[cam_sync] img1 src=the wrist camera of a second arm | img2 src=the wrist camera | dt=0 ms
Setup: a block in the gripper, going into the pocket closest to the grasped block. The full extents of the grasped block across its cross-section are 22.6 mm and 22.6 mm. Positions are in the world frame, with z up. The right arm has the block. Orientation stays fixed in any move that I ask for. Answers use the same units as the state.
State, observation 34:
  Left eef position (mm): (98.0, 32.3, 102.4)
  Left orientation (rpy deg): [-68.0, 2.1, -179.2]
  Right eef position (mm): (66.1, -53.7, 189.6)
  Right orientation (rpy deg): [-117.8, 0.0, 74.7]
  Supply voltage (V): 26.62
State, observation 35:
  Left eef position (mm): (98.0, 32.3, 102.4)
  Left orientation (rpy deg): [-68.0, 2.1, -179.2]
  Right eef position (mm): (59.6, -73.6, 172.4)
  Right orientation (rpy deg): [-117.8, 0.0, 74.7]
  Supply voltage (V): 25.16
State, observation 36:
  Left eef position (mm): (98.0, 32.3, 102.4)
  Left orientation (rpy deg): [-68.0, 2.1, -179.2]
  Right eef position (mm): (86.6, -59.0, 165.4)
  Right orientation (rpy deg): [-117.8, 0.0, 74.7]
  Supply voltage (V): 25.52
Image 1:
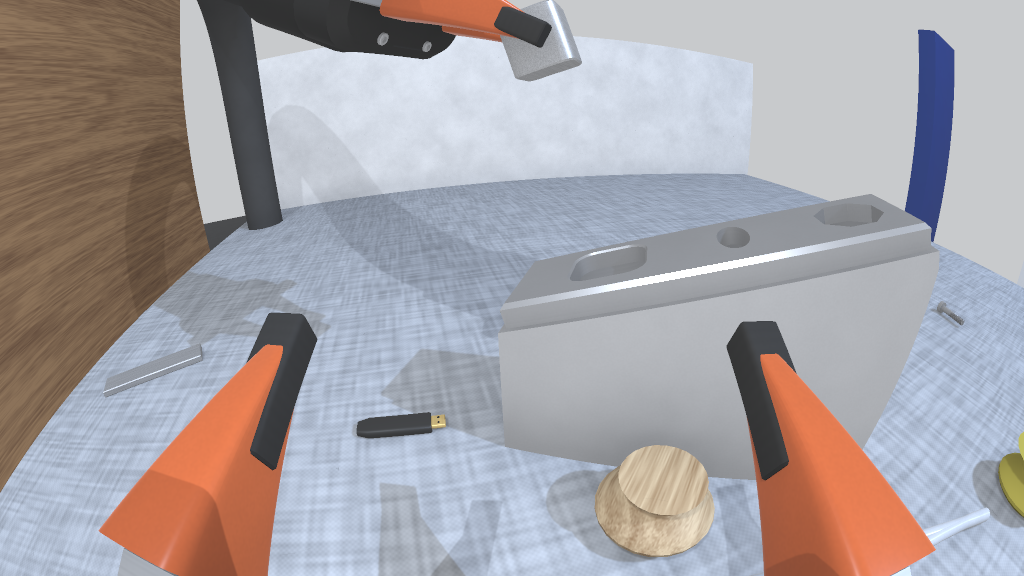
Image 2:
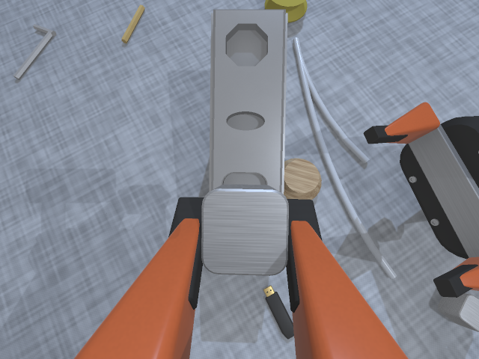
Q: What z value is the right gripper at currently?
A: 165.4
